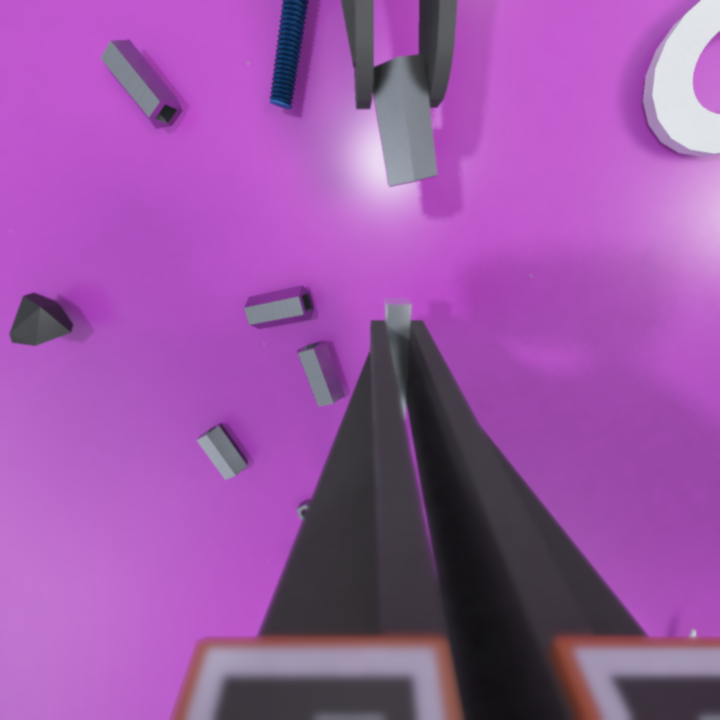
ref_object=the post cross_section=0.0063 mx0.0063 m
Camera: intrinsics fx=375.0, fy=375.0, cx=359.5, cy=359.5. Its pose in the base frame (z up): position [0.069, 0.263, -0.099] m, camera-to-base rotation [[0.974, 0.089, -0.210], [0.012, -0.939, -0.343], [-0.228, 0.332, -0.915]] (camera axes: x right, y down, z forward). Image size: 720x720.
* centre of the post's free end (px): [397, 301]
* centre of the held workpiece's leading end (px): [411, 181]
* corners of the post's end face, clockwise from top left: [384, 298], [409, 298], [412, 304], [386, 304]
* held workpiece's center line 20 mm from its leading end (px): [398, 88]
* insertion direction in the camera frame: [0.00, 0.92, 0.39]
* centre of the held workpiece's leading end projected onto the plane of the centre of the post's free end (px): [406, 289]
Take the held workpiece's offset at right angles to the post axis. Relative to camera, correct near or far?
Near
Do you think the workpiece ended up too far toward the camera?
No
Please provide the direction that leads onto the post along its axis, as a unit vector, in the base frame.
[0.00, -1.00, -0.05]
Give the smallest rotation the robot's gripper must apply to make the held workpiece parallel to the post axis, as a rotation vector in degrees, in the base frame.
[-6, 1, -11]
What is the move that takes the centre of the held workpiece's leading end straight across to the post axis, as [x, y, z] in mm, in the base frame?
[-0.5, -0.7, 14.3]
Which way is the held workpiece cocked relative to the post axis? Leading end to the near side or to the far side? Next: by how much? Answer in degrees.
far side, 5°
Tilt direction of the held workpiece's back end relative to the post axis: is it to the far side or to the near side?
near side
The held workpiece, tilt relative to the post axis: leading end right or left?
right
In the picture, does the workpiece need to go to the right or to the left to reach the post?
It needs to go to the left.
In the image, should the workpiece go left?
Yes
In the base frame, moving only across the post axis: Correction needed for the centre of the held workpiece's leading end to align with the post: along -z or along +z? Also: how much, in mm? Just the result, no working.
+z, 14.3 mm
